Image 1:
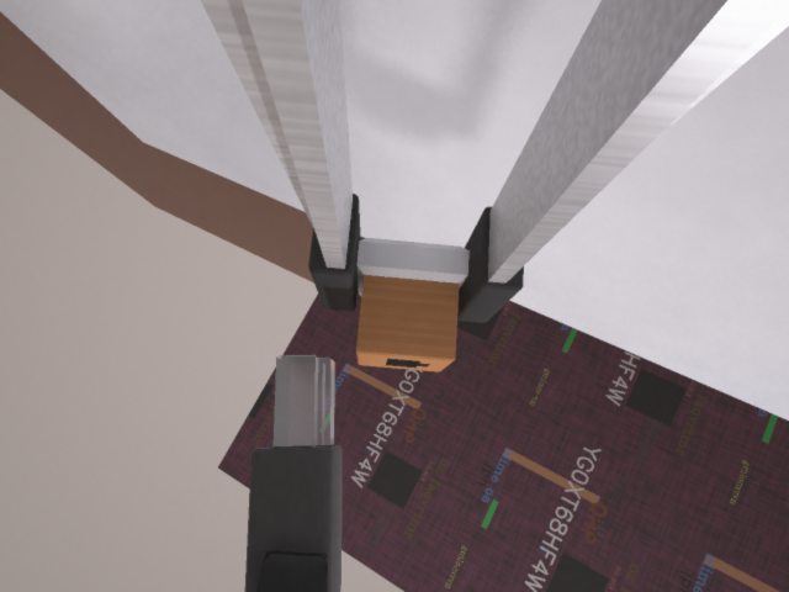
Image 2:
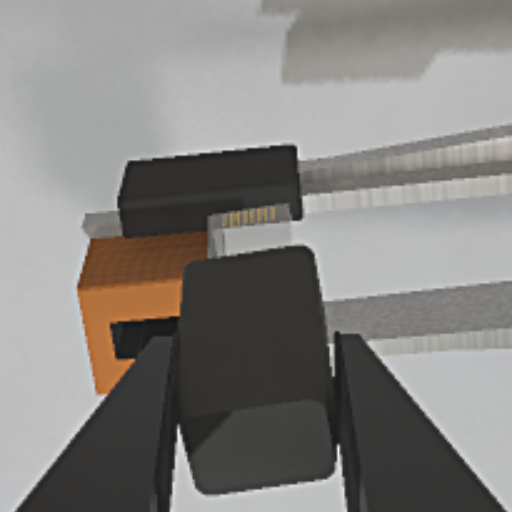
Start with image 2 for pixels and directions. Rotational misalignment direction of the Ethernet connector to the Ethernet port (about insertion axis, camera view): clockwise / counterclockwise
counterclockwise
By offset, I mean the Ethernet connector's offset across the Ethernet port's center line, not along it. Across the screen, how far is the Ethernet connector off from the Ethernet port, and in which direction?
13.9 mm to the right
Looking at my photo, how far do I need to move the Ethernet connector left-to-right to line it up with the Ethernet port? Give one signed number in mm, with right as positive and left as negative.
-13.9 mm
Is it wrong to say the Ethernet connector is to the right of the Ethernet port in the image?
No
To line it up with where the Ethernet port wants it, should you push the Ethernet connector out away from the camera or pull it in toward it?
Push out
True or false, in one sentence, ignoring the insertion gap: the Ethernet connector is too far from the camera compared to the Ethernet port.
False, it is not too far from the camera.
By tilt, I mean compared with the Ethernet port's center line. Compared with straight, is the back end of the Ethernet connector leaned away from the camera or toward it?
Away from the camera
